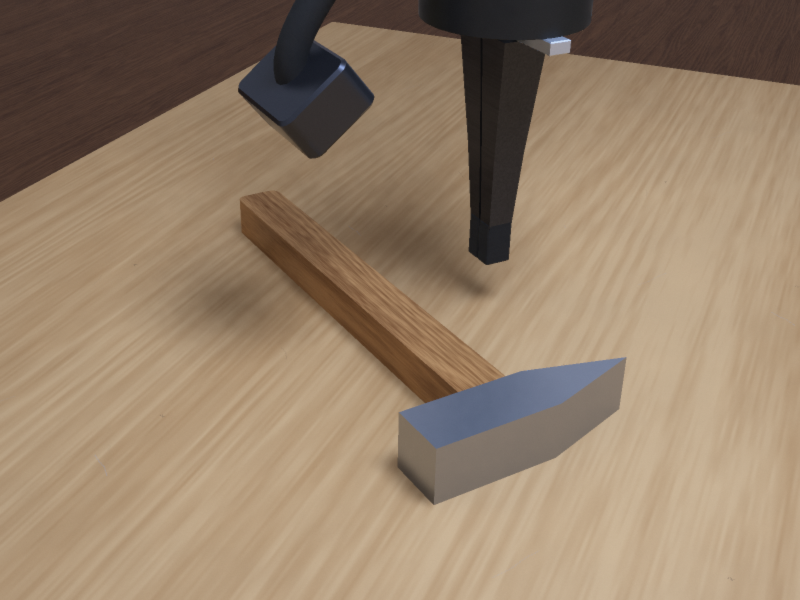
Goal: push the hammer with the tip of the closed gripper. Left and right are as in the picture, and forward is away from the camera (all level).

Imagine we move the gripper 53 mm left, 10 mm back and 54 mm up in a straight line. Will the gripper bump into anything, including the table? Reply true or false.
false
